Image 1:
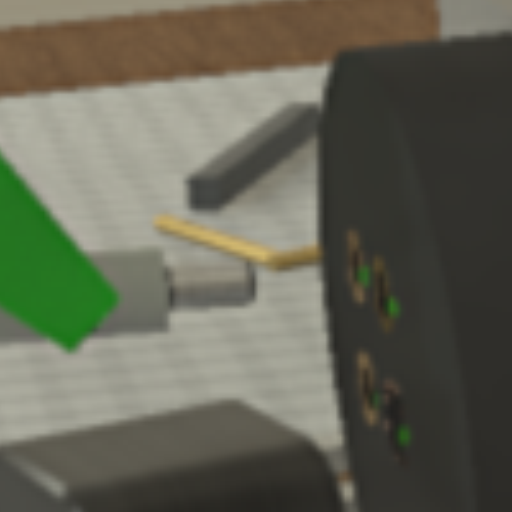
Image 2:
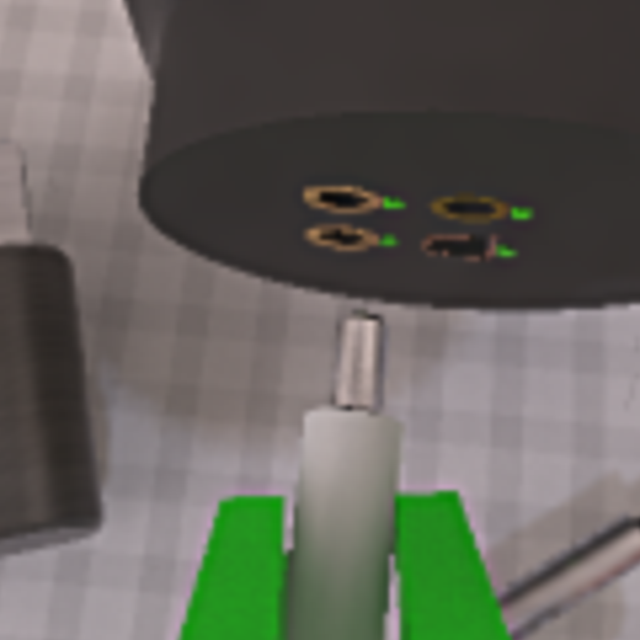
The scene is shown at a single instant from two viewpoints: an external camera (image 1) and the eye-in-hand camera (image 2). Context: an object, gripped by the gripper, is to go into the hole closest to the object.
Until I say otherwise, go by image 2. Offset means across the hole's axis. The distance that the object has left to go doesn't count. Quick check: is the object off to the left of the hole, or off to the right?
It's off to the right.
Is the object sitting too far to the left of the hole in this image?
No
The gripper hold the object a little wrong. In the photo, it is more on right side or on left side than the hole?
Right side
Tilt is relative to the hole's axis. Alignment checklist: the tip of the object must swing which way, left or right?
left
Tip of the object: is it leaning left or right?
Right.
